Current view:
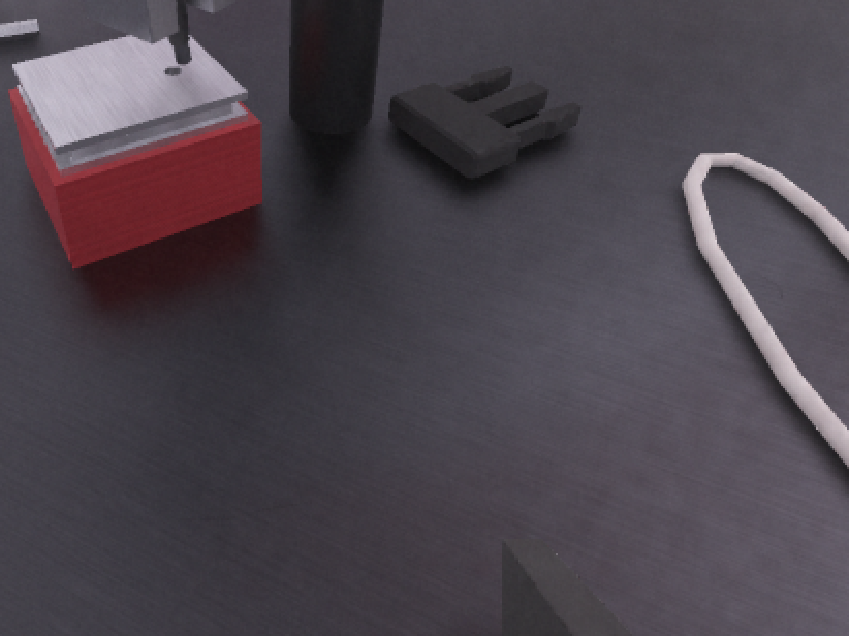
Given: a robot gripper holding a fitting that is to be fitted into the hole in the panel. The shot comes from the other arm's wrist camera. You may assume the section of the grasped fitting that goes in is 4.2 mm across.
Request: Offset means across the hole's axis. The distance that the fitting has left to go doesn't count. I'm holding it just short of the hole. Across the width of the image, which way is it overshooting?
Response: To the right.
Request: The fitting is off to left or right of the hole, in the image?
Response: Right
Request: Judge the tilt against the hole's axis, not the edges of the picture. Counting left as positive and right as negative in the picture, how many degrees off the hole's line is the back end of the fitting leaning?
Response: 7°
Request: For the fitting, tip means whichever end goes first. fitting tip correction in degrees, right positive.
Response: -7
